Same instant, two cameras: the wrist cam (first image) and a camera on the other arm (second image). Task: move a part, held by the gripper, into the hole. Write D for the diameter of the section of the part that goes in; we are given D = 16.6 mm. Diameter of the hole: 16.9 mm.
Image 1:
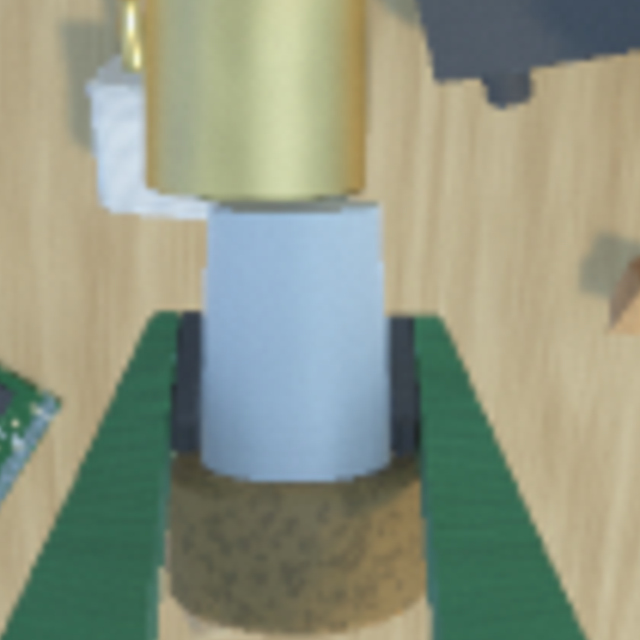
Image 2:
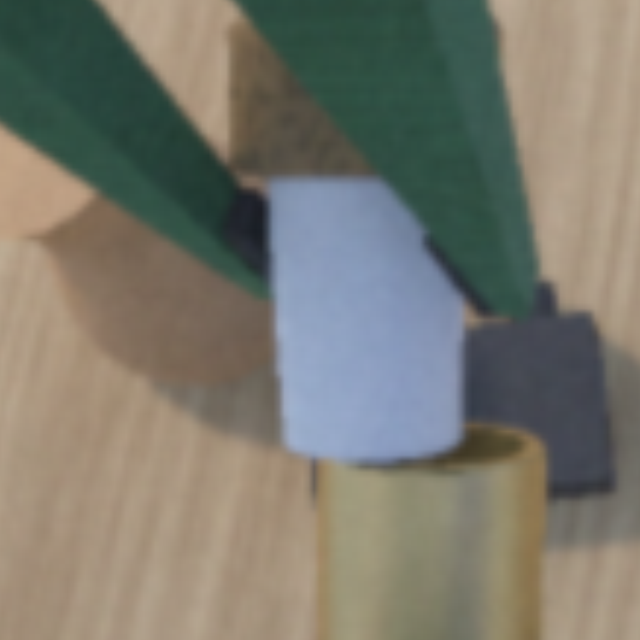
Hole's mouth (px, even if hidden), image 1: [254, 189]
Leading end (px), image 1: [293, 205]
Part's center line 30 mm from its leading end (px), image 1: [297, 527]
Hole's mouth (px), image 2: [431, 443]
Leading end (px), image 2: [372, 439]
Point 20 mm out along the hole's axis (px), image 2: [434, 219]
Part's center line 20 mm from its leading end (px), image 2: [367, 210]
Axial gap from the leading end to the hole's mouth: 1 mm
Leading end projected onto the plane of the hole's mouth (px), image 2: [372, 449]
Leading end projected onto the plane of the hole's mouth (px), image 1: [293, 195]
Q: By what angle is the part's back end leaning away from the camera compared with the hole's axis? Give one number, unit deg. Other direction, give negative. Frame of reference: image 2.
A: -1
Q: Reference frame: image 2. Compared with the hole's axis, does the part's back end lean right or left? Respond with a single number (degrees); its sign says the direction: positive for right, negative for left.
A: -2
